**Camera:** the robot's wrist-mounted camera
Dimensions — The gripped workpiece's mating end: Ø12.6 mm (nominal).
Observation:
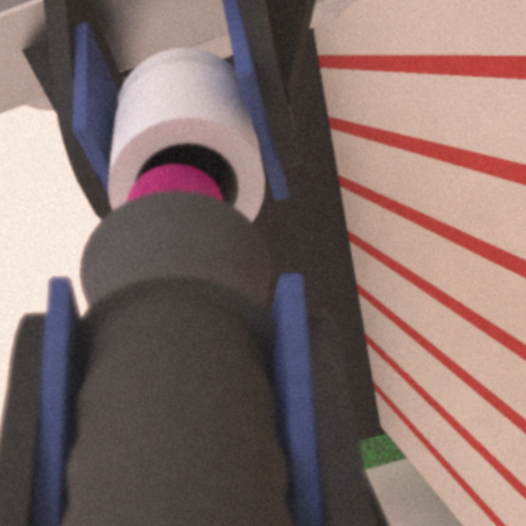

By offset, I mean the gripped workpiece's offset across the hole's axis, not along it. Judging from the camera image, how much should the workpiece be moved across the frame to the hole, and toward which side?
1.6 mm toward the right

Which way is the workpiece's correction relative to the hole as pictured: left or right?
Right

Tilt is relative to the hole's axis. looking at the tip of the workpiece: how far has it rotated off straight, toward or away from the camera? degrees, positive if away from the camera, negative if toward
+4°
